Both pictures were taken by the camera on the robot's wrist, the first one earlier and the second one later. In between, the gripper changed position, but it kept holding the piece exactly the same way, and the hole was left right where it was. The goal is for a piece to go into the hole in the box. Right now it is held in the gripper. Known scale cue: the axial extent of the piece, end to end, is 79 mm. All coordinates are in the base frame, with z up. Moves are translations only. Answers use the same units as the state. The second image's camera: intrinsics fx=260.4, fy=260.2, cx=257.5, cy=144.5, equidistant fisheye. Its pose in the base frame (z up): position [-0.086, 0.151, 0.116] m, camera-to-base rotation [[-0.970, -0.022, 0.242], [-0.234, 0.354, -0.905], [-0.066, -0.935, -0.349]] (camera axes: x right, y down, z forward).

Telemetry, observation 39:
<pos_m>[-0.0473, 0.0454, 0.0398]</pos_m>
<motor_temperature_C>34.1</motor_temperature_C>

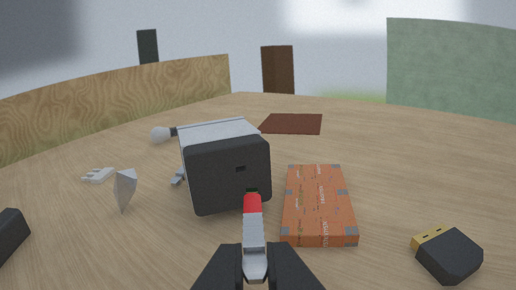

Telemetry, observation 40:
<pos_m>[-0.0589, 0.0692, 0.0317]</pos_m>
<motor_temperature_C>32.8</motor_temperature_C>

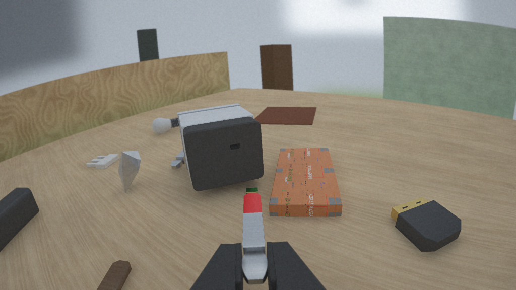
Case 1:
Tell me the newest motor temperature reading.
32.8 C

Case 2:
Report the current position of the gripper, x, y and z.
[-0.0589, 0.0692, 0.0317]

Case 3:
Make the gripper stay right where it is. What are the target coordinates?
[-0.0589, 0.0692, 0.0317]
